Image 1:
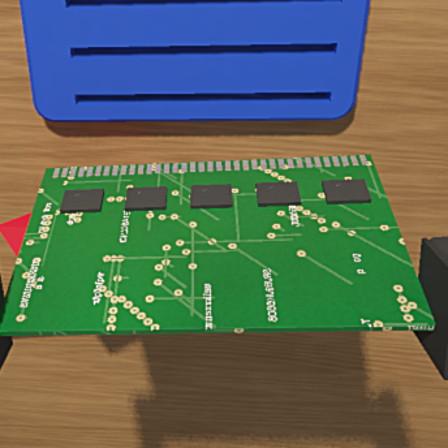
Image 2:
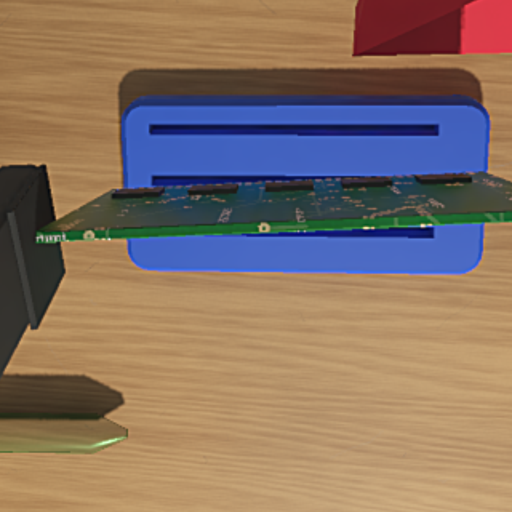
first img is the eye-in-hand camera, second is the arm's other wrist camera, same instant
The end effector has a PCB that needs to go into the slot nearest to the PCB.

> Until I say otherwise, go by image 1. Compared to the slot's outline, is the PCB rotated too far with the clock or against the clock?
against

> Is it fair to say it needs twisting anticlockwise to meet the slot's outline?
No

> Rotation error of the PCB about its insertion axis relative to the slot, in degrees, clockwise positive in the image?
-3

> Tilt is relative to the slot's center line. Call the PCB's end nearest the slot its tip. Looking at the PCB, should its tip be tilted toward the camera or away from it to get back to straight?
away

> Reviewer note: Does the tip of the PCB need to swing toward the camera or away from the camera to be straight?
The tip needs to swing 12° away from the camera.
